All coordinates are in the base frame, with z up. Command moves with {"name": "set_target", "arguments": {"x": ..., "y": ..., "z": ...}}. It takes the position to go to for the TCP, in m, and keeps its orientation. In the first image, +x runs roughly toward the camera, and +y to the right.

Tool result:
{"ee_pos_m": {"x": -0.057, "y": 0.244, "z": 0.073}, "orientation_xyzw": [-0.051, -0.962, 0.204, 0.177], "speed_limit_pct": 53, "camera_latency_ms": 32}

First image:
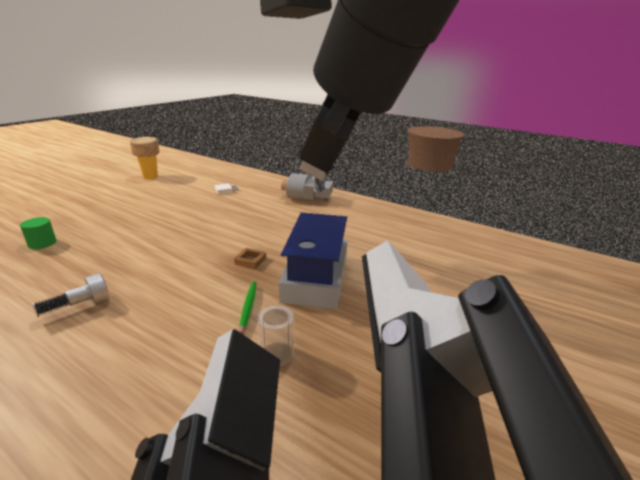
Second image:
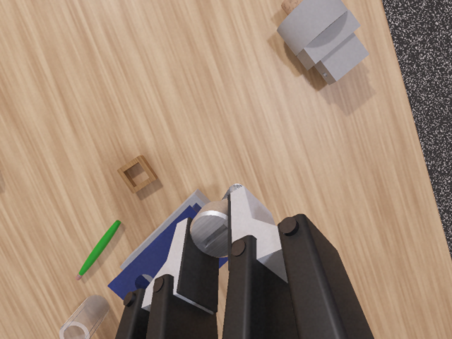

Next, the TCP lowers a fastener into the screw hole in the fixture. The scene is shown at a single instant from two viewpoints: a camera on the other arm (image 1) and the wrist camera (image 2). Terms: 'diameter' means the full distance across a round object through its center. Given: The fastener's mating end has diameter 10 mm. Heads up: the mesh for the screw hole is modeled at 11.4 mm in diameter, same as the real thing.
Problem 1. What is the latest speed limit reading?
53%
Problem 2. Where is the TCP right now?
{"x": -0.057, "y": 0.244, "z": 0.073}
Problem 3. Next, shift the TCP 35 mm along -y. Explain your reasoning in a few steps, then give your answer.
Now at {"x": -0.057, "y": 0.244, "z": 0.073}
Move by {"x": 0.000, "y": -0.035, "z": 0.000}
x: -0.057 + 0.000 = -0.057
y: 0.244 - 0.035 = 0.209
z: 0.073 + 0.000 = 0.073
Answer: {"name": "set_target", "arguments": {"x": -0.057, "y": 0.209, "z": 0.073}}
